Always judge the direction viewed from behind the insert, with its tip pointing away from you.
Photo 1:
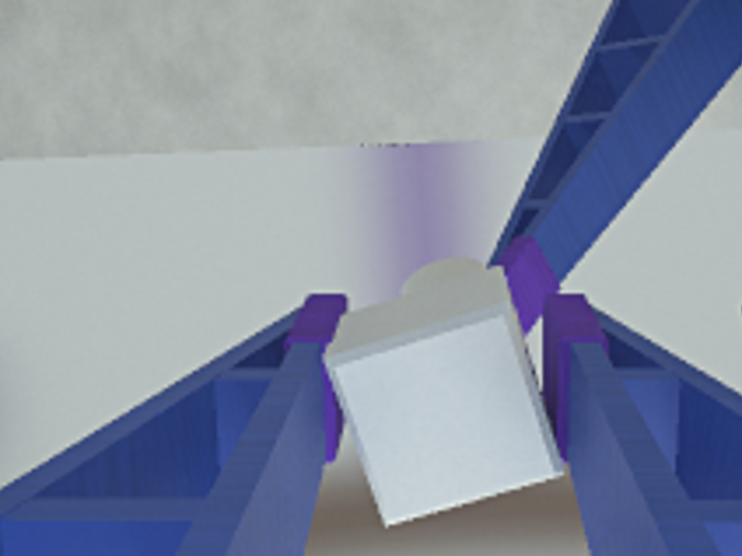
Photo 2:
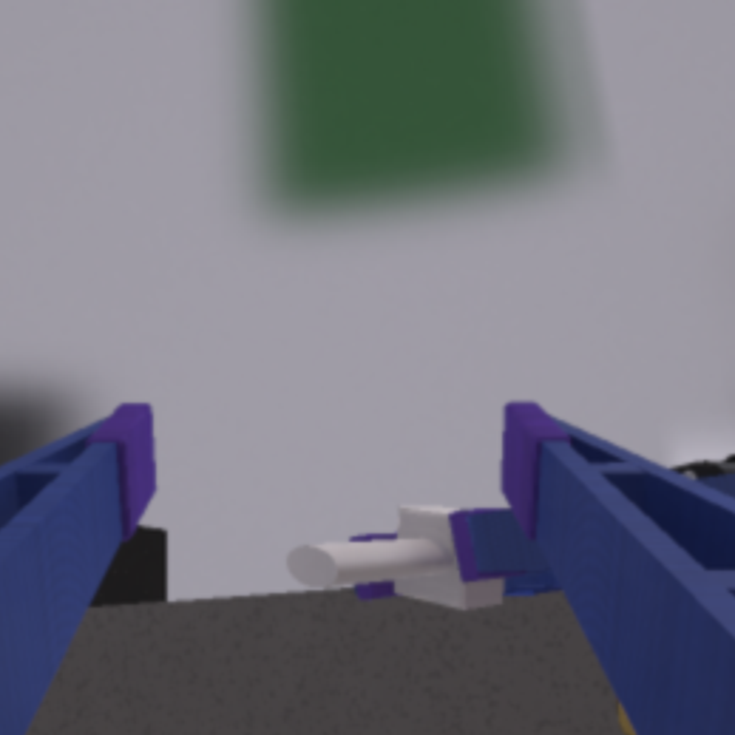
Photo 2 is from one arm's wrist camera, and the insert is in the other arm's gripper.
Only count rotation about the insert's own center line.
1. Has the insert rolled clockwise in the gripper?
No
